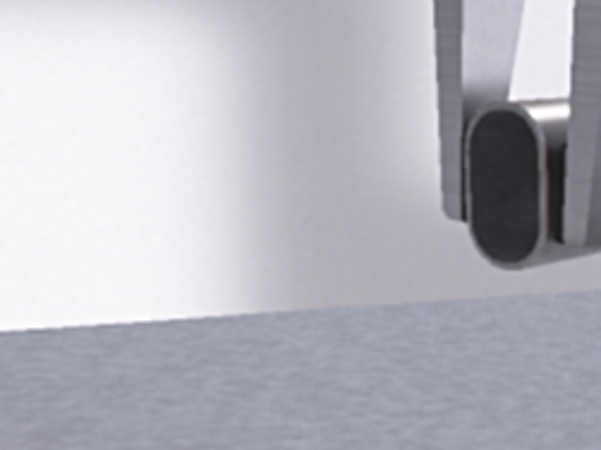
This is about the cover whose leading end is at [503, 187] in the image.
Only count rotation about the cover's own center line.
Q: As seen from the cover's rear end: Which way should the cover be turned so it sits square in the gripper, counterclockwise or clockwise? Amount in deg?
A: 4.7° counterclockwise
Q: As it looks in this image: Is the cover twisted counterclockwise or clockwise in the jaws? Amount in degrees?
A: 4.7° counterclockwise
